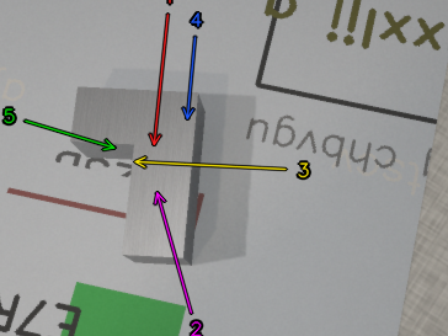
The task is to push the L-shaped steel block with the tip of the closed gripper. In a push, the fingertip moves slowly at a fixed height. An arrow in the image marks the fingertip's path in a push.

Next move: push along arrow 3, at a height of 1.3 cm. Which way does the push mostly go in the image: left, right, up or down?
left

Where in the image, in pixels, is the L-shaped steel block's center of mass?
(151, 163)

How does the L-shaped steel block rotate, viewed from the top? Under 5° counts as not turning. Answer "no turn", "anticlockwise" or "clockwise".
no turn
